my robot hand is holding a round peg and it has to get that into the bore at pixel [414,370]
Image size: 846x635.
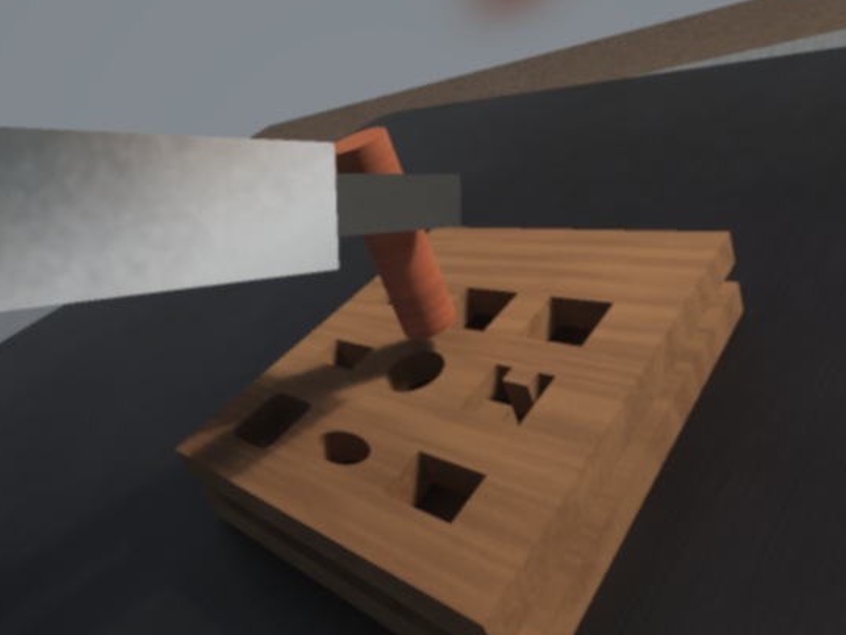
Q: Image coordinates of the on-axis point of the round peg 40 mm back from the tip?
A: (357, 144)
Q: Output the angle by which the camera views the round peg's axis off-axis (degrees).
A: 60°
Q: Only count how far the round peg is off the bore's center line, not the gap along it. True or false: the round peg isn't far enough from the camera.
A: False
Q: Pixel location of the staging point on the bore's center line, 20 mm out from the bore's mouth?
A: (379, 288)
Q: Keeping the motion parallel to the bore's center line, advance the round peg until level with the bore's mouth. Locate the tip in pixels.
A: (438, 344)
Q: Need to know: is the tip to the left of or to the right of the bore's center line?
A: right
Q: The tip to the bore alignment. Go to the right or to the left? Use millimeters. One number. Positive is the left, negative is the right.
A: +6.5
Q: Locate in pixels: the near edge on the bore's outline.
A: (421, 388)
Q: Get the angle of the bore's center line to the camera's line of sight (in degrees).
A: 57°
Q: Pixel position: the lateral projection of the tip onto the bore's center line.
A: (405, 348)
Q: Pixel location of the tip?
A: (429, 322)
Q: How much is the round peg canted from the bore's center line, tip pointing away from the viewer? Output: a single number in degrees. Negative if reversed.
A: 0
